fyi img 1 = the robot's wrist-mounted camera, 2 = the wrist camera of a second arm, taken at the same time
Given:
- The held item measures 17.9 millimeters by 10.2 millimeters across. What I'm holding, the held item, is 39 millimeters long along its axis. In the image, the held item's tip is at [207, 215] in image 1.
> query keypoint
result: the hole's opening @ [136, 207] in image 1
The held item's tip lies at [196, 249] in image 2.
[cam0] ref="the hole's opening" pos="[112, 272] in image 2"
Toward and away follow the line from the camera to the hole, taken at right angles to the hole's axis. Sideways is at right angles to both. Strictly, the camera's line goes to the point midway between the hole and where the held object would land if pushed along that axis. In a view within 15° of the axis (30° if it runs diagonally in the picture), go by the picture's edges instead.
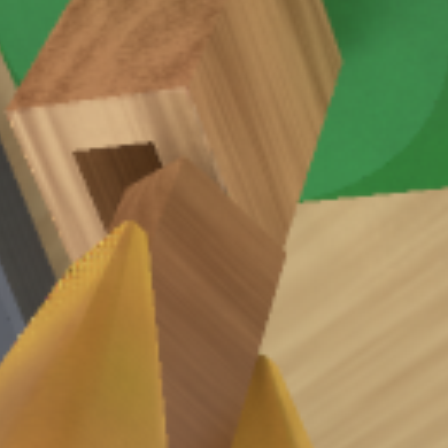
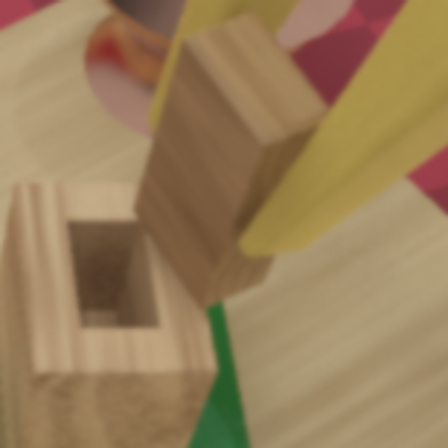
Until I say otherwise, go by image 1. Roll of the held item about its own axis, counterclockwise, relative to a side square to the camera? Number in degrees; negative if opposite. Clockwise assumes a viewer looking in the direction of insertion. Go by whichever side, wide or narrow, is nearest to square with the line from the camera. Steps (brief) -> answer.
Across its leading end, its midline runs from [162, 171] to [252, 259]
Square to the camera, that would run from [144, 192] to [271, 239]
So it's rolled about 32° clockwise
Answer: -32

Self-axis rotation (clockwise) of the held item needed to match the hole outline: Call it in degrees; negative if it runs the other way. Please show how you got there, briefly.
Across its leading end, its midline runs from [162, 171] to [252, 259]
Matched to the hole, that would run from [185, 164] to [229, 265]
So it's rolled about 24° counterclockwise
Answer: +24

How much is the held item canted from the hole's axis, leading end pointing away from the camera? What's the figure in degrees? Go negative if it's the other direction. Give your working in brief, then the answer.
If it were straight, the held item would be seen about 42° from end-on
It's seen about 46° from end-on
Its rear end leans 46 - 42 = 4° away from the camera, so its leading end points towards the camera
Answer: -4

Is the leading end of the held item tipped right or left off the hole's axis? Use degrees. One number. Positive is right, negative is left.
-1

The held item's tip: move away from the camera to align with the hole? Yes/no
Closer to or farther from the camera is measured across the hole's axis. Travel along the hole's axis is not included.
Yes

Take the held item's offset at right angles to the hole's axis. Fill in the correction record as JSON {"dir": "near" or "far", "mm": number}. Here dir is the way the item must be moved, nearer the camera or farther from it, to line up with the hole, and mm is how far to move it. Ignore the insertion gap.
{"dir": "far", "mm": 7.1}
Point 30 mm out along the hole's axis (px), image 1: [60, 378]
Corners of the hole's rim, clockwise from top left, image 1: [71, 151], [153, 141], [201, 262], [121, 269]
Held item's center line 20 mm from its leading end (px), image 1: [164, 340]
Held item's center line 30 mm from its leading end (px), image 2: [243, 118]
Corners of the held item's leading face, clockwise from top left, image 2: [139, 216], [191, 195], [253, 283], [201, 306]
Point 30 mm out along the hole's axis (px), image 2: [152, 133]
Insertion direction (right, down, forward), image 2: [-0.03, 0.56, 0.82]
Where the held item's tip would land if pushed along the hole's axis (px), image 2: [189, 267]
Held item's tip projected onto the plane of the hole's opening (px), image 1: [216, 193]
